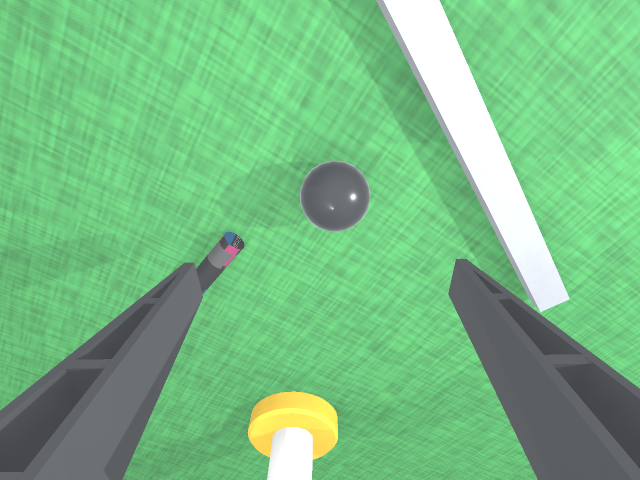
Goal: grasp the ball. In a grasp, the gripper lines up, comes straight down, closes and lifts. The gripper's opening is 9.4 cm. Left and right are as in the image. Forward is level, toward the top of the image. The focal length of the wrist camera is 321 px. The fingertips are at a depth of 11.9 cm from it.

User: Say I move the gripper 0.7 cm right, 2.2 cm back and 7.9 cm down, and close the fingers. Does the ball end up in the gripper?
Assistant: No

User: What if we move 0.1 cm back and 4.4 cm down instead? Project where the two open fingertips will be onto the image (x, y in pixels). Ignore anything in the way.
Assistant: (228, 228) and (419, 225)

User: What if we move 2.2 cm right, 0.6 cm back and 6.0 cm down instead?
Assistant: (278, 224) and (451, 221)

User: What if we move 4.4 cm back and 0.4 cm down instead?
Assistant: (219, 355) and (429, 353)

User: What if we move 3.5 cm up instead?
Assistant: (156, 355) and (497, 352)

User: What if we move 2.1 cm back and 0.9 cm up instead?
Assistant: (200, 340) and (449, 337)

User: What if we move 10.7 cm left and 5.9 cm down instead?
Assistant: (35, 214) and (210, 211)
